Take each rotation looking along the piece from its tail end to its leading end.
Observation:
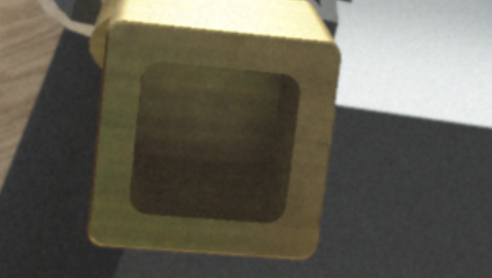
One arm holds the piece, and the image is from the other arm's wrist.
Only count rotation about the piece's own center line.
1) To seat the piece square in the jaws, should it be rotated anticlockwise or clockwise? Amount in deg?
anticlockwise, 7 degrees

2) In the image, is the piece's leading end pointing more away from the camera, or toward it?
toward
